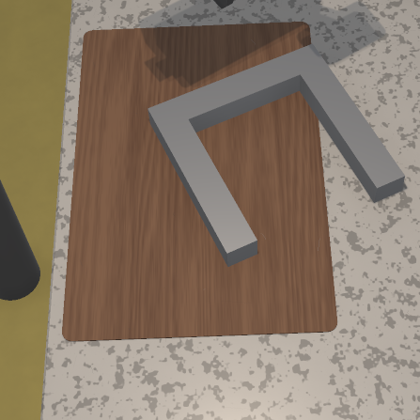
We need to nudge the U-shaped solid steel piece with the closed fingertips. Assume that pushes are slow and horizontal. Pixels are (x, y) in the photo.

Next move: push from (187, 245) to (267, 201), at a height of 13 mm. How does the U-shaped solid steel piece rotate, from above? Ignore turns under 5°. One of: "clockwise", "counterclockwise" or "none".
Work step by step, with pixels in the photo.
In the photo, it goes mostly right.
The center of mass is at (263, 134).
The push's line passes below the center of mass.
Pushing right, below the center of mass, turns it counterclockwise.
Answer: counterclockwise
